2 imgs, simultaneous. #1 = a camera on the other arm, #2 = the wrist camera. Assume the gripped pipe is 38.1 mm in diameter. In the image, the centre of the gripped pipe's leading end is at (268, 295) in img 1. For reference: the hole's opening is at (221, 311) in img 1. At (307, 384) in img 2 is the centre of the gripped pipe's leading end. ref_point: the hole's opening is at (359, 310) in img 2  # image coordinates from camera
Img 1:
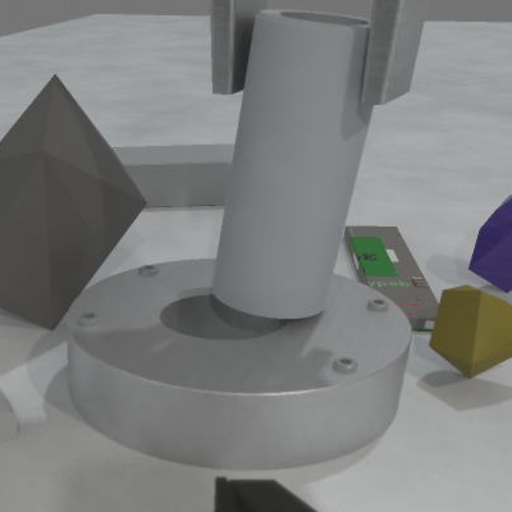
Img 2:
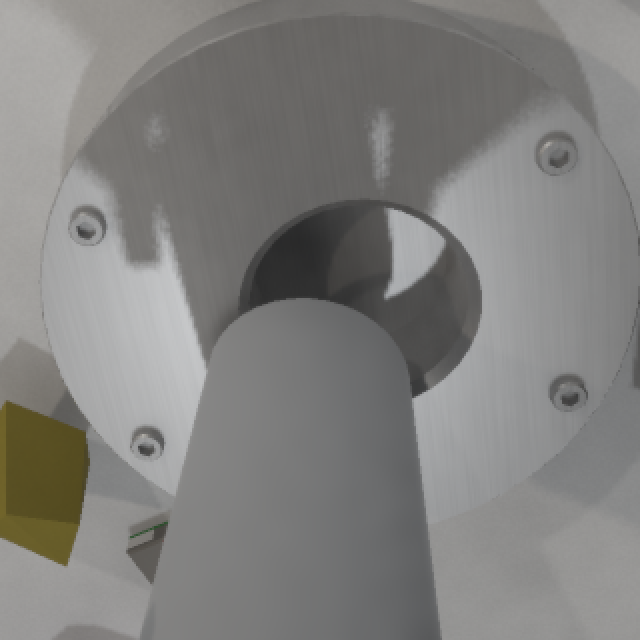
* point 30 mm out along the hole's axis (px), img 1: (227, 221)
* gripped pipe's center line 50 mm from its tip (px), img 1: (299, 140)
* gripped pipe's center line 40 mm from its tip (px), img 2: (295, 566)
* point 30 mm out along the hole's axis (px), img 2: (380, 416)
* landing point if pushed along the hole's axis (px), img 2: (306, 373)
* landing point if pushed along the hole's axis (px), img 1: (267, 304)
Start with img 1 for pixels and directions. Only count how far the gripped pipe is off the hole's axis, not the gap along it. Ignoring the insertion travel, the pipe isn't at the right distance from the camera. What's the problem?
It's too far from the camera.
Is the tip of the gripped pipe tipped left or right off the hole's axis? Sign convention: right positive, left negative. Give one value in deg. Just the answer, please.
-5
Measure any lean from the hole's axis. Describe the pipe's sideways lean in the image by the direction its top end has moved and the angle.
Right, 5°
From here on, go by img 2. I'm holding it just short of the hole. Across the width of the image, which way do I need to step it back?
To the right.
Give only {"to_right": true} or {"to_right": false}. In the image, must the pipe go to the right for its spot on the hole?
{"to_right": true}
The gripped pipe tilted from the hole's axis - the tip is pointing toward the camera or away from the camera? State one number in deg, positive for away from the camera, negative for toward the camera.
-2
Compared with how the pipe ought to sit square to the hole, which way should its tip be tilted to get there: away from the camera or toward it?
Away from the camera
